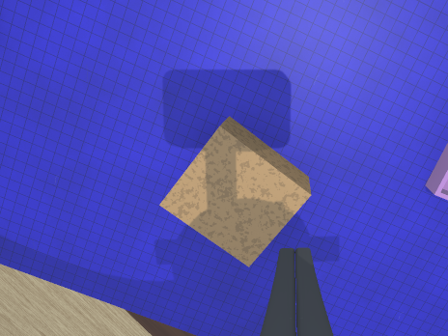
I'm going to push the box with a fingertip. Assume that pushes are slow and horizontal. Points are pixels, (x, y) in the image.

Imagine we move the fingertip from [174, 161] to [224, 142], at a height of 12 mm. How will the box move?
It slides, and turns clockwise by about 20° (seen from above).

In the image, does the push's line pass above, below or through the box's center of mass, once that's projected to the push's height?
Above it

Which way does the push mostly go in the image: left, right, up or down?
right
